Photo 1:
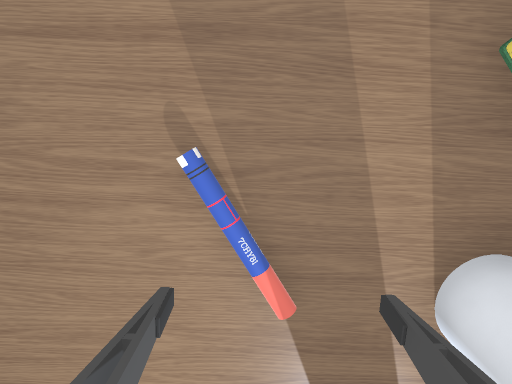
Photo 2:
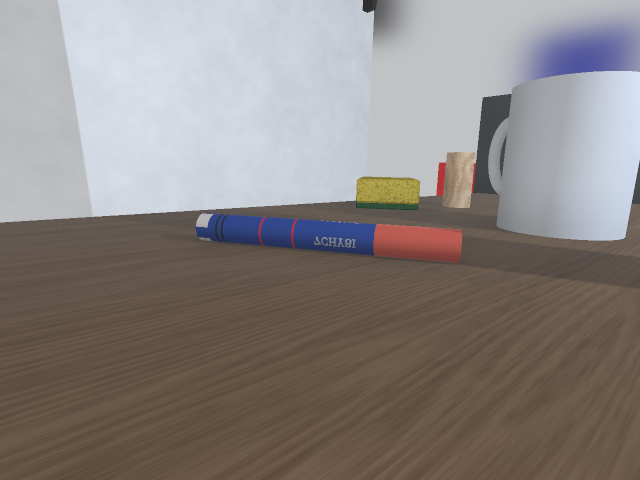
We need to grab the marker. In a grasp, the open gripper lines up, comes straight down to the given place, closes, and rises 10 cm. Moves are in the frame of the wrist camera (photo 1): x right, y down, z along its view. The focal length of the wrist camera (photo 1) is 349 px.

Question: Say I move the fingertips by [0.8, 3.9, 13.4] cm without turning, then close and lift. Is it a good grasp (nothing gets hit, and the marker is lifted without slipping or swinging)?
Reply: No

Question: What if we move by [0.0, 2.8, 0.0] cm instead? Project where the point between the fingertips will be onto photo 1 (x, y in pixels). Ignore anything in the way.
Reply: [277, 379]

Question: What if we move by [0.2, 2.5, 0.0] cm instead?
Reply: [283, 372]
